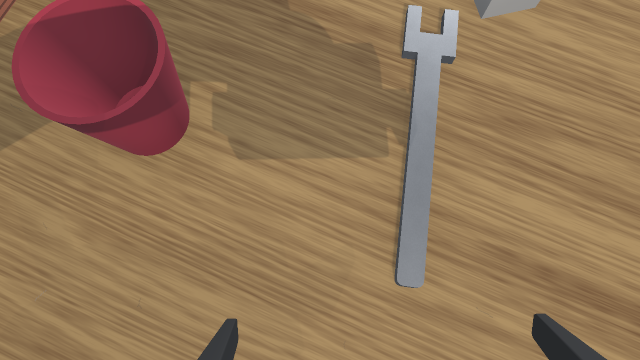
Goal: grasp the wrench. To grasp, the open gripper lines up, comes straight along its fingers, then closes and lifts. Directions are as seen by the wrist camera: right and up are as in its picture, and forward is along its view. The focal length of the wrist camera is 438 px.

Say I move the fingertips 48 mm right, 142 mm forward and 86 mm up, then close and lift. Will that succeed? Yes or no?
No

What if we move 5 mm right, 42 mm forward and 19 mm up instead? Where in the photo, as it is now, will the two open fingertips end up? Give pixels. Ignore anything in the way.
(270, 245) and (493, 241)

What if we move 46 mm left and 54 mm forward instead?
(153, 285) and (363, 282)
